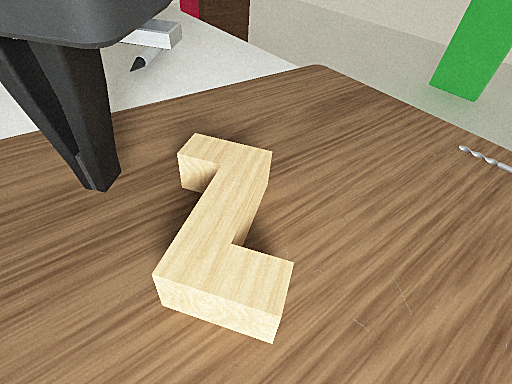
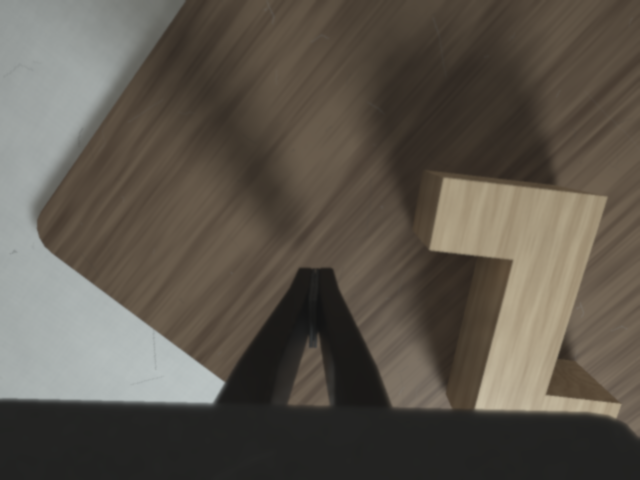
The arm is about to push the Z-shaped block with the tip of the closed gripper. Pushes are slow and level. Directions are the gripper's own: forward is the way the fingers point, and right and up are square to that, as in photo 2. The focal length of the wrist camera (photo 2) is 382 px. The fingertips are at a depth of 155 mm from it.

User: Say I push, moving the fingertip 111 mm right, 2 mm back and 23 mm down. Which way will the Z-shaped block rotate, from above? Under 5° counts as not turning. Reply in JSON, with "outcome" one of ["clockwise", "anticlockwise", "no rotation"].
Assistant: {"outcome": "anticlockwise"}
